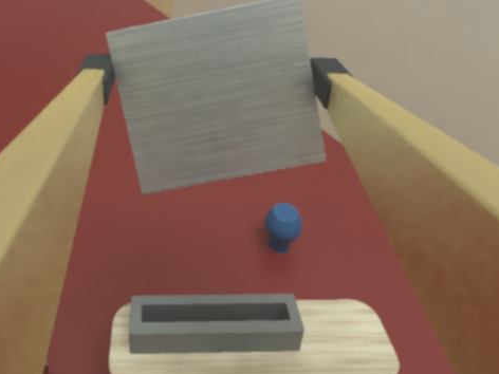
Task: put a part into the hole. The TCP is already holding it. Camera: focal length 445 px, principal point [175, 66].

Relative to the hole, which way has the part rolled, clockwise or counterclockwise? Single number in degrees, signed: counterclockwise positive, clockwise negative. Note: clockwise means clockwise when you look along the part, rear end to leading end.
-2
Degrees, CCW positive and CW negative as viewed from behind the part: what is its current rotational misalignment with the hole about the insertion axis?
-2°
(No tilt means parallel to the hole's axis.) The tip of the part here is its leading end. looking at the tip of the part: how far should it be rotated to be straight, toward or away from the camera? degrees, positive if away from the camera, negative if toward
+15°
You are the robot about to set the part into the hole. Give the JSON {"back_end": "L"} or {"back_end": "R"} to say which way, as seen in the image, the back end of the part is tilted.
{"back_end": "L"}
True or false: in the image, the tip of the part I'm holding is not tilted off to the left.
True
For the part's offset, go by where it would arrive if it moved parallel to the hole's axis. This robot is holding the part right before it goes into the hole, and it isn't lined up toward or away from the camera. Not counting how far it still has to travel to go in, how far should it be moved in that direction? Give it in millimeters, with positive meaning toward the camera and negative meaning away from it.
-6.2 mm
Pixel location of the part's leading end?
[232, 174]
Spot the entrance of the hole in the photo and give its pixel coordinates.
[215, 312]
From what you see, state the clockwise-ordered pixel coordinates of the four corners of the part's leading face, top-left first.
[144, 187], [320, 154], [326, 161], [142, 195]
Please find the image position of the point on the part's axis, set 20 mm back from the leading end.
[219, 108]
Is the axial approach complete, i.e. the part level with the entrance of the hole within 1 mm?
no
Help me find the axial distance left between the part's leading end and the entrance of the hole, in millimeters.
68.4
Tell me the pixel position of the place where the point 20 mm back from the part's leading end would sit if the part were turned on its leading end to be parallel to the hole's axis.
[238, 115]
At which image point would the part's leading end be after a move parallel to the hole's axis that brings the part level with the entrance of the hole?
[217, 329]
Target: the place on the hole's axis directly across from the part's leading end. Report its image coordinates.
[228, 161]
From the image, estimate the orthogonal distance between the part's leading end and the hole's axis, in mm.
6.4
